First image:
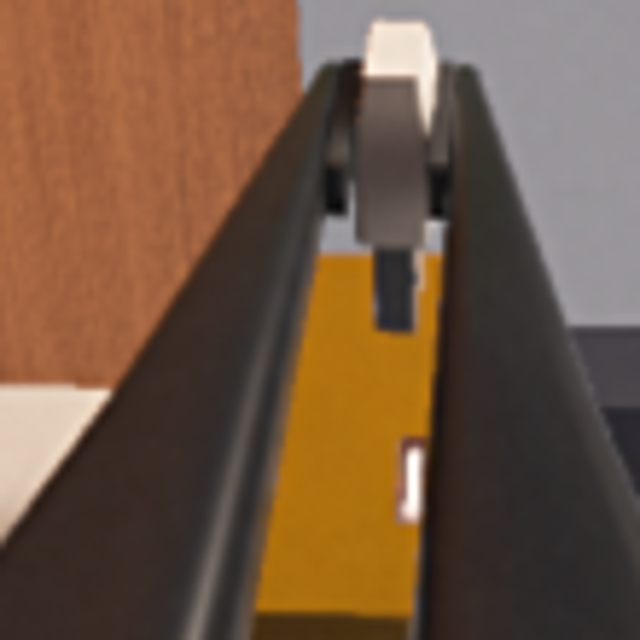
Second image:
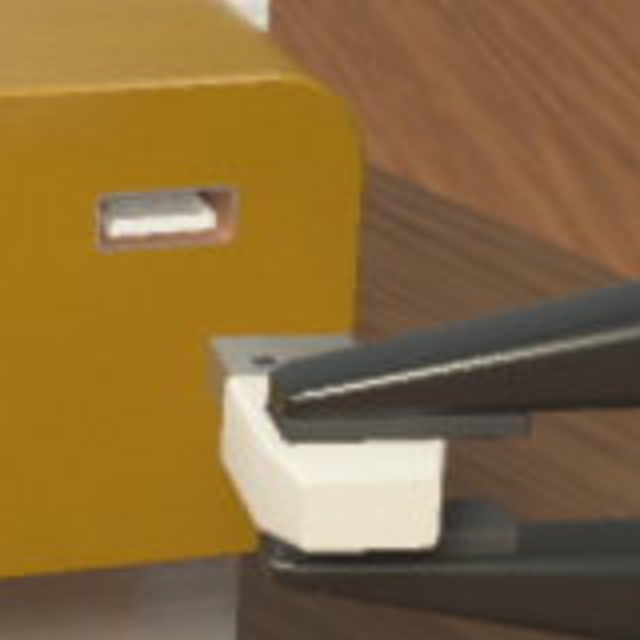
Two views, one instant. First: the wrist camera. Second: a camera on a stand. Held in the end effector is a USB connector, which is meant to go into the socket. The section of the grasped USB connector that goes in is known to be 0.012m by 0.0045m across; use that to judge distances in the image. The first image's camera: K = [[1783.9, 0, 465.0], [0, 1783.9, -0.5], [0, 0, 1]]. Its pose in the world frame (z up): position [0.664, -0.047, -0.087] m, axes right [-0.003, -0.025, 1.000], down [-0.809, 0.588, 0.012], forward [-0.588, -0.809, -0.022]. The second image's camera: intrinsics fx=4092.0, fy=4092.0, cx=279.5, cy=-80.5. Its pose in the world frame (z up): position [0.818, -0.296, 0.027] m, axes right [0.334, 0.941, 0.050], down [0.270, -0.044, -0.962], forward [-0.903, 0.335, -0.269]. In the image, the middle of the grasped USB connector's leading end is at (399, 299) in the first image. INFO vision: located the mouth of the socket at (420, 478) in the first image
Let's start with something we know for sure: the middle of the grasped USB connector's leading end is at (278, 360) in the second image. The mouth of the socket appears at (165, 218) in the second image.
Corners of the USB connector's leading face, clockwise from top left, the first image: (382, 264), (422, 265), (416, 335), (373, 334)

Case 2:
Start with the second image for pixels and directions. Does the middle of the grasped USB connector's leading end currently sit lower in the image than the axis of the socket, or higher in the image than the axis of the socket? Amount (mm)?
Lower, 1.8 mm

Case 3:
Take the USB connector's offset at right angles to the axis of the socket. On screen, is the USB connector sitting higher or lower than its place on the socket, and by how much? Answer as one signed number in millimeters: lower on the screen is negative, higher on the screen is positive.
-1.8 mm
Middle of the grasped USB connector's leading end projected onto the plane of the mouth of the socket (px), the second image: (165, 237)
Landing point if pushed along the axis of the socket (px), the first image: (405, 478)

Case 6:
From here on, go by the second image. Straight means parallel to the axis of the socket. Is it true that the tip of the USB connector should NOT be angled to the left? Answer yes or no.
no

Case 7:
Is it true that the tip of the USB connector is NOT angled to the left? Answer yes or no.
yes
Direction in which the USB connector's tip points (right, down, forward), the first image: [-0.01, 0.87, 0.49]
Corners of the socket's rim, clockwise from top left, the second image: (100, 197), (232, 188), (229, 238), (98, 248)
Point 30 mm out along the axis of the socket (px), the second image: (278, 340)
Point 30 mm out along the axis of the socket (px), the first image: (415, 298)
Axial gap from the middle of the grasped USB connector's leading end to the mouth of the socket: 29.9 mm
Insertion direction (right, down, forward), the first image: [0.00, 0.81, 0.59]
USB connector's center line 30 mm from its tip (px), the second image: (365, 506)
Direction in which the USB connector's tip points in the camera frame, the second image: [-0.22, -0.27, 0.94]

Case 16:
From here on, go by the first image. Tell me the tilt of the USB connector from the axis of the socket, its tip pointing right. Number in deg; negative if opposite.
-1

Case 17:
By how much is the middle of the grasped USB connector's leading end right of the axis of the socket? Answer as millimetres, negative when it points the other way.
-1.8

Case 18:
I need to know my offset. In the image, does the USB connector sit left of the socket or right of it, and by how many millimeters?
Left of it, 1.8 mm
